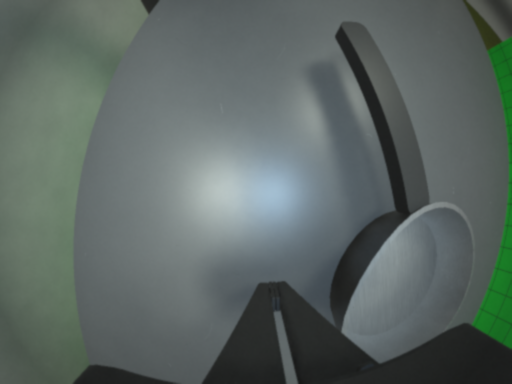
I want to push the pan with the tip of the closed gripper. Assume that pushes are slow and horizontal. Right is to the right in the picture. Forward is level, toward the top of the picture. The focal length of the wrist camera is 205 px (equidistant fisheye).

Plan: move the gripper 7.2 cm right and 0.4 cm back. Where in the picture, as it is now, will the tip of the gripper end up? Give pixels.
(368, 282)

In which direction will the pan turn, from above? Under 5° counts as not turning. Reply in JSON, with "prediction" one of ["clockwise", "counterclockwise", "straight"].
{"prediction": "straight"}

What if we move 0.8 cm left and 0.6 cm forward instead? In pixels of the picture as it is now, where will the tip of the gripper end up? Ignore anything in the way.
(259, 279)

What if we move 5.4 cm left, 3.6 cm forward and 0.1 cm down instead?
(188, 233)
